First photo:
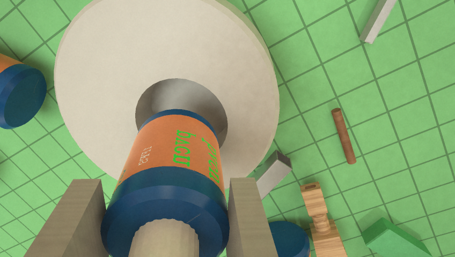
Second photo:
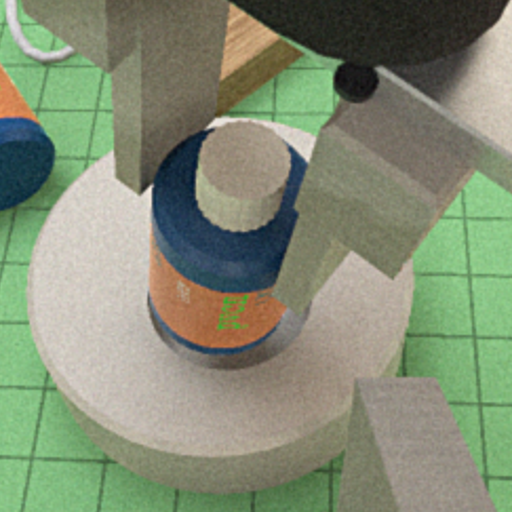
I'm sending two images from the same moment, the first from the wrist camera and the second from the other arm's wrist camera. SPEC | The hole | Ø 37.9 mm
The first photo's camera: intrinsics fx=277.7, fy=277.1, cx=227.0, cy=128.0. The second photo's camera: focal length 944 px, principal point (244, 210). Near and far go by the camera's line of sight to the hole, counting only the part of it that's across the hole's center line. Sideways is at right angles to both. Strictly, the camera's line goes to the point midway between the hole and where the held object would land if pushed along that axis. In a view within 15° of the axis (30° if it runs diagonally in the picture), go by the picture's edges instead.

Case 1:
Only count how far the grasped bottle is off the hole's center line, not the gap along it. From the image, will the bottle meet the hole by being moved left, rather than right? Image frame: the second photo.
No
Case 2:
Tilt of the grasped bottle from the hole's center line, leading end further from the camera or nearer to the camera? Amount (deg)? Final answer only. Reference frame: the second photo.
Further, 8 degrees
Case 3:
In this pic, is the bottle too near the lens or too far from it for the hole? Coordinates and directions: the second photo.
Too near
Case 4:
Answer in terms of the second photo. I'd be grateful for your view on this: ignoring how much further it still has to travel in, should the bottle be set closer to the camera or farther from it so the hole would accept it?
farther
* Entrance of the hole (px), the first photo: (181, 123)
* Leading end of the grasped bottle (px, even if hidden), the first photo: (178, 143)
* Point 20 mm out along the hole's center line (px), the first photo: (166, 149)
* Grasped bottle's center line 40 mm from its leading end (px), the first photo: (168, 221)
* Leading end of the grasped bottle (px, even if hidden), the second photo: (218, 291)
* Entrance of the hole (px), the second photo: (229, 293)
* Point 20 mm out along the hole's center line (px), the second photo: (223, 248)
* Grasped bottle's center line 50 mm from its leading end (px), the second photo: (240, 183)
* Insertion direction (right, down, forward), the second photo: [0.05, 0.55, 0.83]
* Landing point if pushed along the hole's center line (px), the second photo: (220, 309)
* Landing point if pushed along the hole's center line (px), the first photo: (183, 133)
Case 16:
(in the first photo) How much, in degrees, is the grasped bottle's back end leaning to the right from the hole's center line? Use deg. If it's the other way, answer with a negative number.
10
